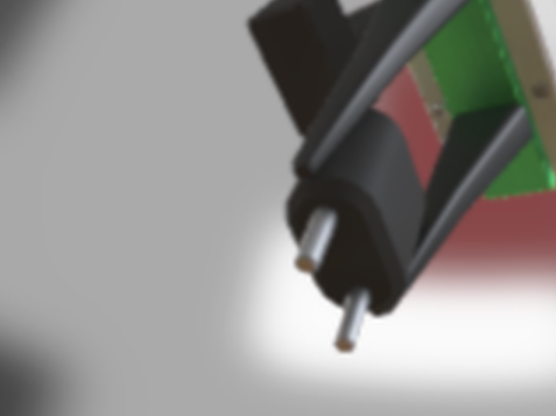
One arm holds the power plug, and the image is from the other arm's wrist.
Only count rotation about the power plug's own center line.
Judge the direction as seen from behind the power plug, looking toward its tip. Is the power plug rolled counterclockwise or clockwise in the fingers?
counterclockwise
